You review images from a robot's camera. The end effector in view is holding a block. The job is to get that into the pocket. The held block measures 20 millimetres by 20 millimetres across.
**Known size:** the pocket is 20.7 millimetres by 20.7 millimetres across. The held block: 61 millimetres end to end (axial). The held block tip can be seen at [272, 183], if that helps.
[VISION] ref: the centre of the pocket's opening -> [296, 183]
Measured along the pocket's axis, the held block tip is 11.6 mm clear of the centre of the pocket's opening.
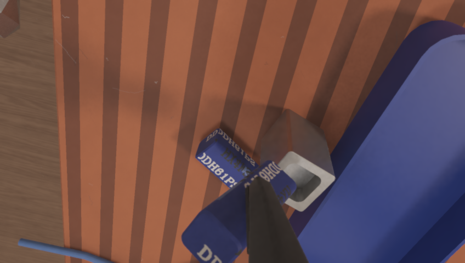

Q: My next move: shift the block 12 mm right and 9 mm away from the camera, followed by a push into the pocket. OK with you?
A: Not yet. Swing the block's back end 20° right and 17° away from the camera, pivoting on its tip. Then make that move, and slide it straight in.
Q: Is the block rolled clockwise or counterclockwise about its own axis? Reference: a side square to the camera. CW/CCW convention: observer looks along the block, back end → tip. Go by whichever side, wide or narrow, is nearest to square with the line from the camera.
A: Counterclockwise
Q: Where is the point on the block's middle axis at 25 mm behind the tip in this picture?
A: [251, 203]
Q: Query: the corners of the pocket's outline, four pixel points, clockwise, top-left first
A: [292, 160], [324, 179], [300, 204], [269, 186]
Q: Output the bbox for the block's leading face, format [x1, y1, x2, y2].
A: [249, 159, 297, 208]
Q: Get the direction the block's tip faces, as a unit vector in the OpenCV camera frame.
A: [0.46, -0.22, 0.86]
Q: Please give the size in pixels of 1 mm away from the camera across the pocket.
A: 1.5
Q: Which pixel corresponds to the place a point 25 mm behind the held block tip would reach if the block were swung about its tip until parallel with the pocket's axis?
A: [272, 219]
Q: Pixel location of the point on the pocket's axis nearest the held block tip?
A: [297, 197]
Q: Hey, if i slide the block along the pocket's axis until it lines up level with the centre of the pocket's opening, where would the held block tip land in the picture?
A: [272, 170]
